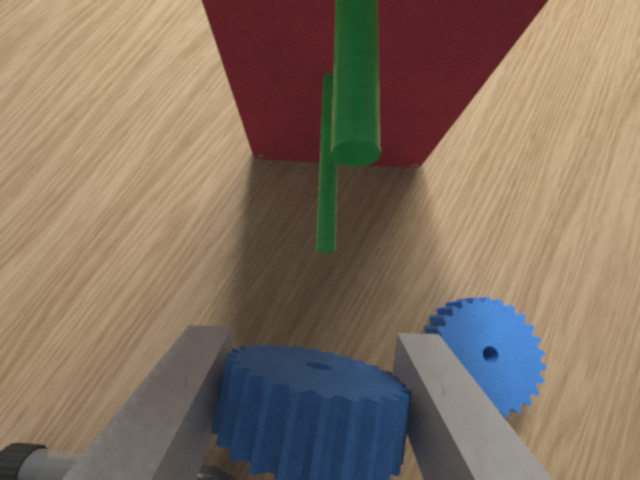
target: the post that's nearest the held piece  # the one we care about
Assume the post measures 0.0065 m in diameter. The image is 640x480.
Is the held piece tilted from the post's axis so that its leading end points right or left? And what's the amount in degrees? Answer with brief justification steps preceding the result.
Leading end at [318, 366]
10 mm back along its center line: [312, 402]
If it were straight, that would be at [317, 403]
The difference has a component of 4.9 px left
At about 3.46 px/mm, that's 4.9 / 3.46 = 1.4 mm
Its tail end leans asin(1.4 / 10) = 8° that way, so its leading end points right
So: Right, 8°
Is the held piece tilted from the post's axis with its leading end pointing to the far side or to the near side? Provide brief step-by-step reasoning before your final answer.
If it were straight, the held piece would be seen about 98° from end-on
It's seen about 102° from end-on
Its tail end leans 102 - 98 = 4° to the far side, so its leading end points to the near side
So: Near side
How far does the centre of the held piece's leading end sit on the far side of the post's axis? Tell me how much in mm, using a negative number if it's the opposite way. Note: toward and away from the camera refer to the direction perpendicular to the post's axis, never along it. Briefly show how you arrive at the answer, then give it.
Leading end at [318, 366], post at [325, 251]
Gap along the axis ≈ 34.8 mm
Pushed straight on, it lands at [322, 251]
Its miss has a component of 0.2 px to the near side
Scale that way ≈ 0.66 px/mm
Offset = 0.2 / 0.66 = 0.3 mm
So: -0.3
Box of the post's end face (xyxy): [316, 249, 335, 253]
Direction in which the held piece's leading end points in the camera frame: [0.18, -0.97, 0.18]
